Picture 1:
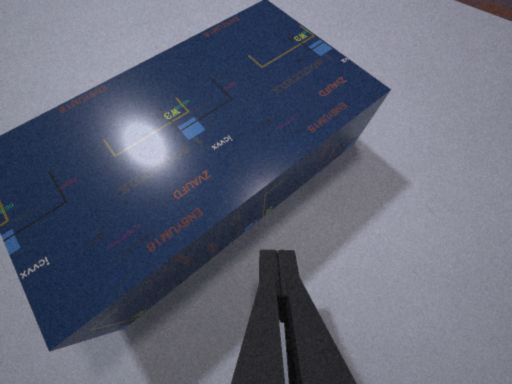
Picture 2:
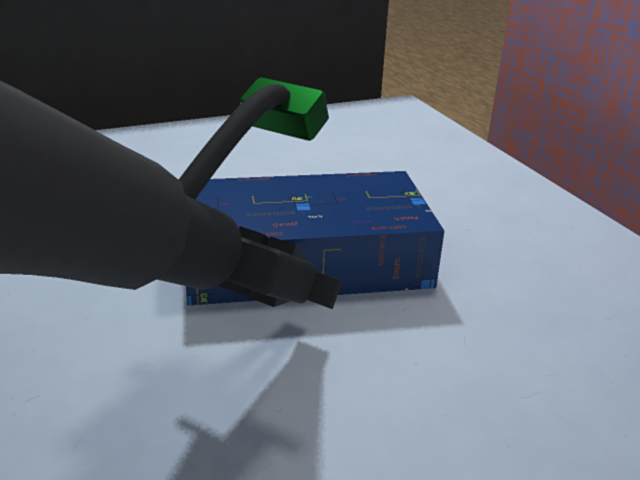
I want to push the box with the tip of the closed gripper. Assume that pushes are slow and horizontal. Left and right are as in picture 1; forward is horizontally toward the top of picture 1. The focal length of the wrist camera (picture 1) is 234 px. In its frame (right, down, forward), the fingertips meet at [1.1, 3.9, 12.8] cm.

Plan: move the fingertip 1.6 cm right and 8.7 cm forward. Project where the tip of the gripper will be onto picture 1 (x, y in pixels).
[295, 131]

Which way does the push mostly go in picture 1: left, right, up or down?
up

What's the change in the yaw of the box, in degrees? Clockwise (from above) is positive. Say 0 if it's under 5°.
-17

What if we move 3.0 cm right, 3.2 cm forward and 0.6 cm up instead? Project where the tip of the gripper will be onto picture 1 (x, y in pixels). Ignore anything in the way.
[327, 203]

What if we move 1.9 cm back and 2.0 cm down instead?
[274, 299]
